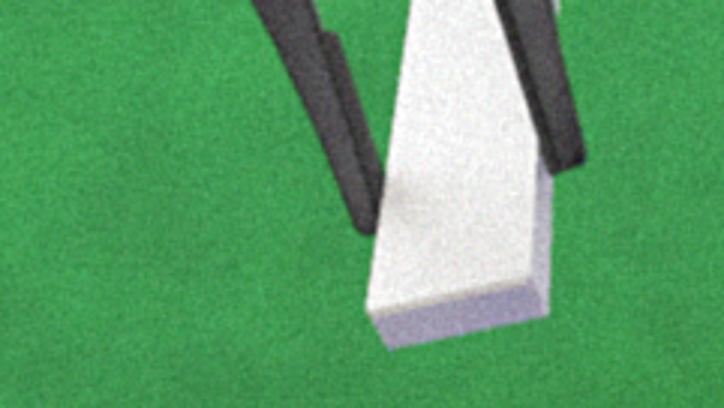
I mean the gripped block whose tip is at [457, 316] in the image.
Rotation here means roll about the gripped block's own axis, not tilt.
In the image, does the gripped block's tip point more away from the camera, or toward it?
Toward
